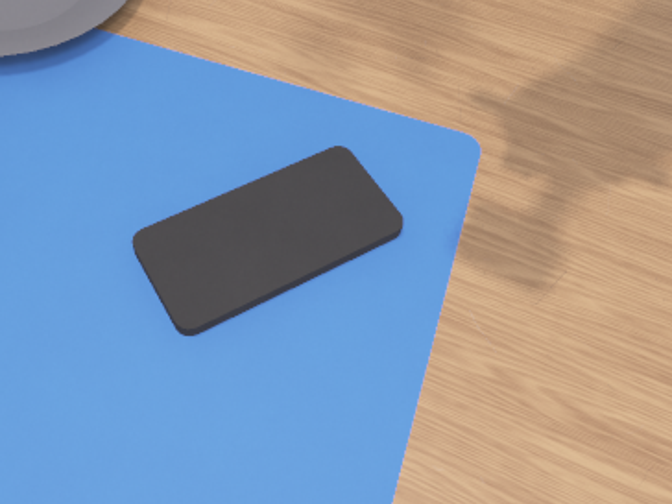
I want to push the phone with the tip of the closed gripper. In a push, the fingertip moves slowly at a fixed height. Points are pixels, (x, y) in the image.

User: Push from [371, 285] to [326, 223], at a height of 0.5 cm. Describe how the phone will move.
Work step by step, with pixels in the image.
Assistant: In the image, it goes mostly up.
The center of mass is at [269, 234].
The push's line passes right of the center of mass.
Pushing up, right of the center of mass, turns it counterclockwise.
Answer: It slides, and turns counterclockwise by about 20° (seen from above).
